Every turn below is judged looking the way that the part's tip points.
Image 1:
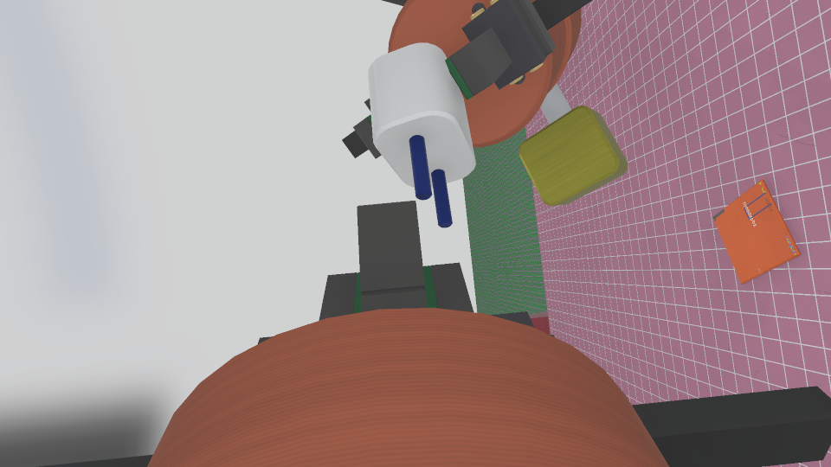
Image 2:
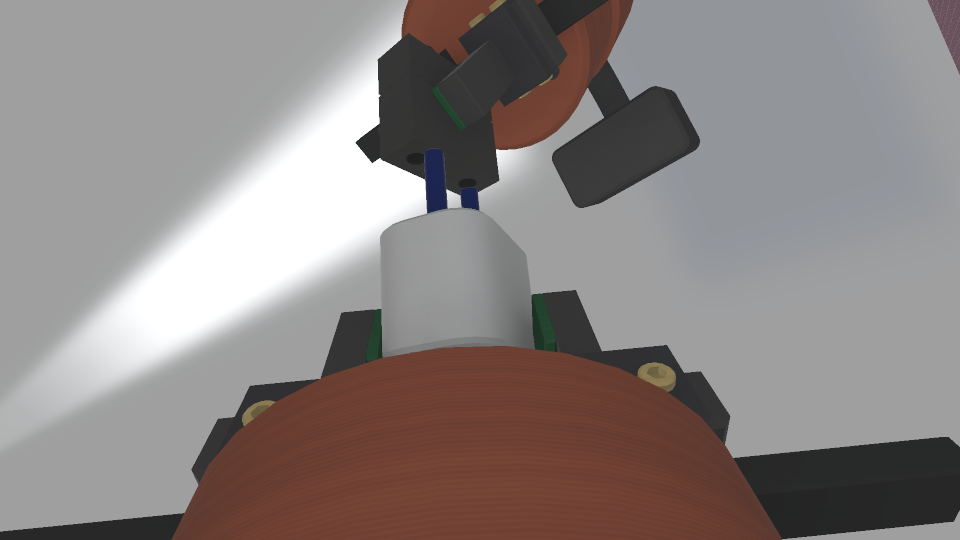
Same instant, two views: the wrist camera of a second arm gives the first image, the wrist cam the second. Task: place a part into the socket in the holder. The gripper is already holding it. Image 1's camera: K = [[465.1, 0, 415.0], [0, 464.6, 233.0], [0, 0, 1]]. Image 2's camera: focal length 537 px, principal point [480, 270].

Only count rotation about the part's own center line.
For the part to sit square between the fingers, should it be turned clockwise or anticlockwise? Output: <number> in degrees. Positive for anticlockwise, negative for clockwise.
-21

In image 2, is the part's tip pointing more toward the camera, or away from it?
Away

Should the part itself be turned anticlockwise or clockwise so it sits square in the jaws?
Clockwise
